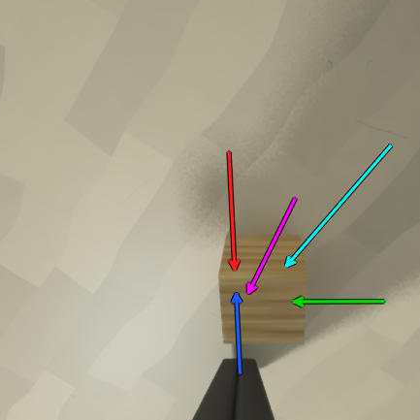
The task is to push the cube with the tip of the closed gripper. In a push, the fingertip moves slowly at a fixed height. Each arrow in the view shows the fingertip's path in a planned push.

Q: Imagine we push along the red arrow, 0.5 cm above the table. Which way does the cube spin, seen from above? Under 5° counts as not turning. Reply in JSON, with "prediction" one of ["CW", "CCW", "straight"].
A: {"prediction": "CCW"}
